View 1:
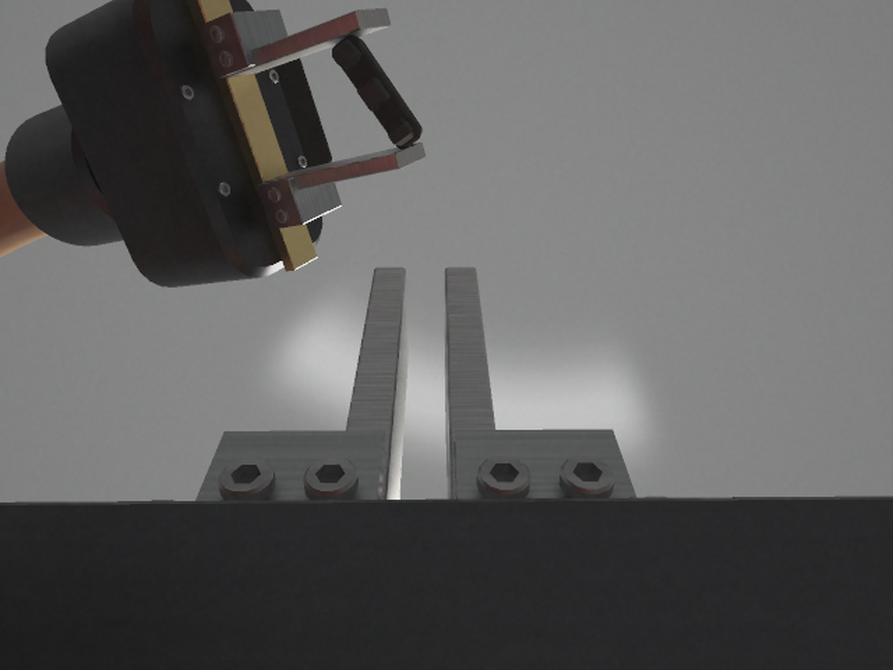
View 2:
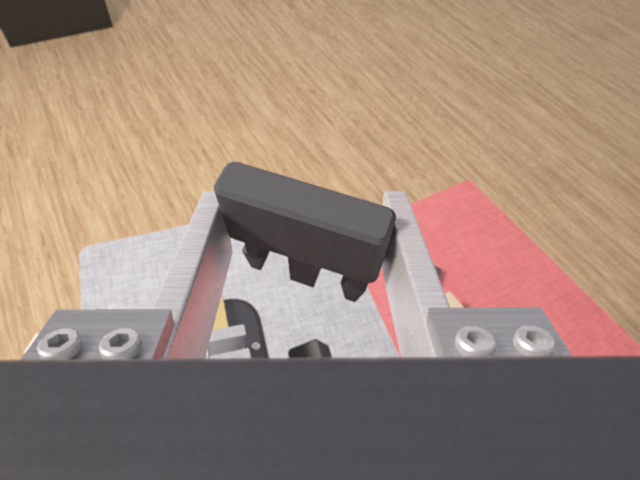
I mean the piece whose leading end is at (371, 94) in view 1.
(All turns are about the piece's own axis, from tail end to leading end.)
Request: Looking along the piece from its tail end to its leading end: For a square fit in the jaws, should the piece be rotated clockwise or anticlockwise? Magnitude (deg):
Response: anticlockwise, 20°
